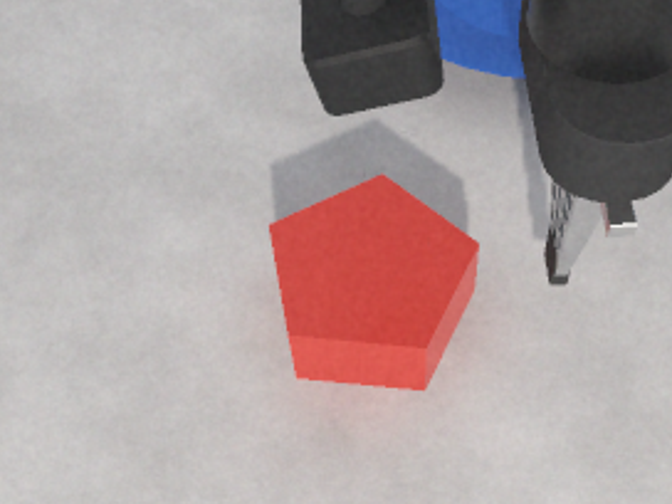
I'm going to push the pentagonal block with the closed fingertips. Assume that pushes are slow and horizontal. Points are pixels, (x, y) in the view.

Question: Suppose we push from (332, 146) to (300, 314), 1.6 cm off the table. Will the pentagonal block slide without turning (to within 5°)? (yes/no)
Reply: no
